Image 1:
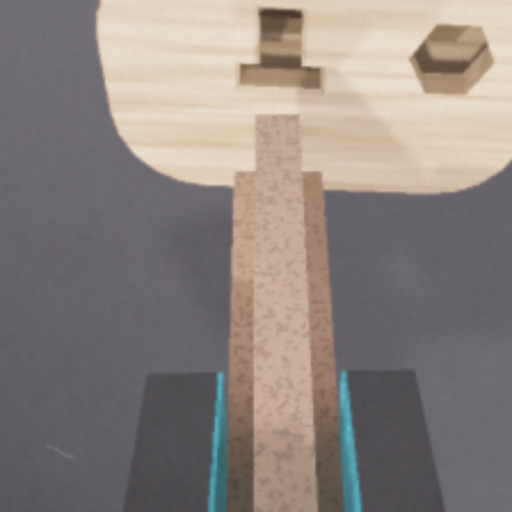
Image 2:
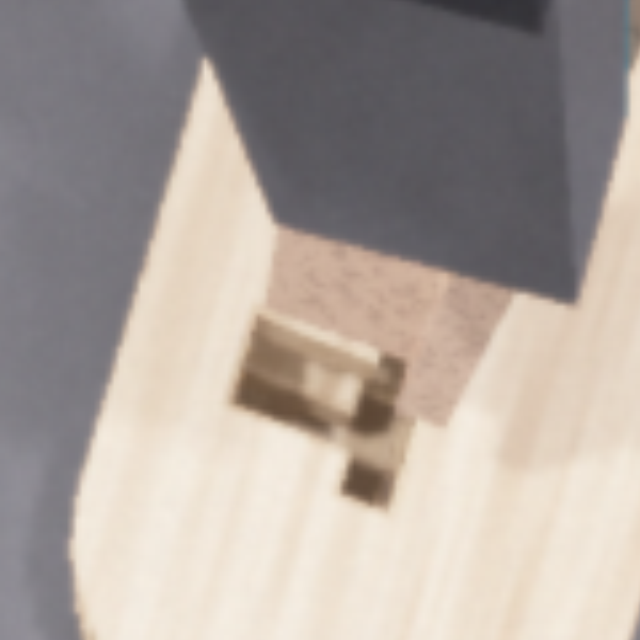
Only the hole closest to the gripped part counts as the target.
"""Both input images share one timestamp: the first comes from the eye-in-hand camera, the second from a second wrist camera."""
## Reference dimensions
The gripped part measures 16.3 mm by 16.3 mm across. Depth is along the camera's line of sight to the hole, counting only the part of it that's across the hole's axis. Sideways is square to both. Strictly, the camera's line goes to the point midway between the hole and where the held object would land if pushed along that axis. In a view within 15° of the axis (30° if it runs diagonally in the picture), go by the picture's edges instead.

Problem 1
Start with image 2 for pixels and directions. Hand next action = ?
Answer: It's lined up and straight, so slide it straight in.
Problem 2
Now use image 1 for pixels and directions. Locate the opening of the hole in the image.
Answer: x=280, y=52
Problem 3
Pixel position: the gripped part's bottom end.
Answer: x=278, y=153
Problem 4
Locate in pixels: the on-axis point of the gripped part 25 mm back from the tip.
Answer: x=280, y=250
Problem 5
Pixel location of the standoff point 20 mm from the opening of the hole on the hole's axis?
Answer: x=279, y=115
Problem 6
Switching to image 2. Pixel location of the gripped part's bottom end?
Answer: x=374, y=297
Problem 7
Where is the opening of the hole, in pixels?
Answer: x=331, y=391
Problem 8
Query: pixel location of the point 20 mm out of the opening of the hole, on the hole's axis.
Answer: x=356, y=330
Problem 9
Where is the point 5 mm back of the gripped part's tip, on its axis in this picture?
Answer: x=381, y=275
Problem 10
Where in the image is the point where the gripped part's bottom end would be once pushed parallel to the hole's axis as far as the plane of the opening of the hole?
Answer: x=333, y=395
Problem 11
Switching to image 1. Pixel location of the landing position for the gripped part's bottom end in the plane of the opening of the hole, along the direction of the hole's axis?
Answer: x=279, y=53
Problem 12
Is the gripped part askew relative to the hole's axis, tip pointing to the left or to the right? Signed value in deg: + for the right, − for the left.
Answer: -1
